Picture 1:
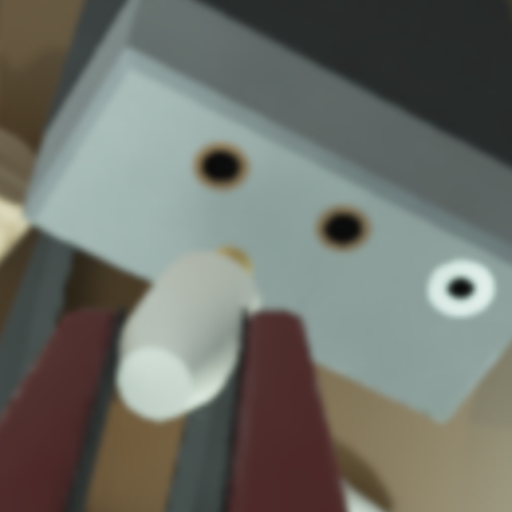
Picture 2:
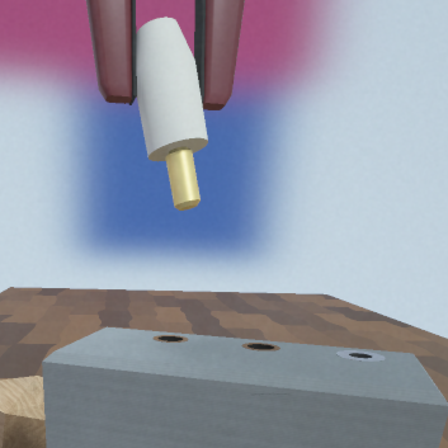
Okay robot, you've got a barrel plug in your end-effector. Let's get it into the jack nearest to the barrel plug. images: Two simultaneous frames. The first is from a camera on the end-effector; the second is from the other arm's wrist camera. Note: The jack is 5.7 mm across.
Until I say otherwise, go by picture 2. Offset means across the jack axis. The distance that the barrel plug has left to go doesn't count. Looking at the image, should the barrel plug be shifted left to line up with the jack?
Yes

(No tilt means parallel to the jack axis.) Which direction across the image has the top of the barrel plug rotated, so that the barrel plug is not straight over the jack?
Left

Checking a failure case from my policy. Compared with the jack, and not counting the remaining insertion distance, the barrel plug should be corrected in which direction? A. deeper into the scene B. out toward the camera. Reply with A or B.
B

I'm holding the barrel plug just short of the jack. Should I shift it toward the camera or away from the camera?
I should shift it toward the camera.

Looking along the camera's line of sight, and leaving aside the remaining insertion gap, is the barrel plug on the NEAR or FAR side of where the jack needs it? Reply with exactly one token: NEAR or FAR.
FAR

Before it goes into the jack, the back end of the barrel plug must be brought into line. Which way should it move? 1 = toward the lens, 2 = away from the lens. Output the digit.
1

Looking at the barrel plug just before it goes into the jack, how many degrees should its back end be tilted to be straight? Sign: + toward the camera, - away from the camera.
+8°
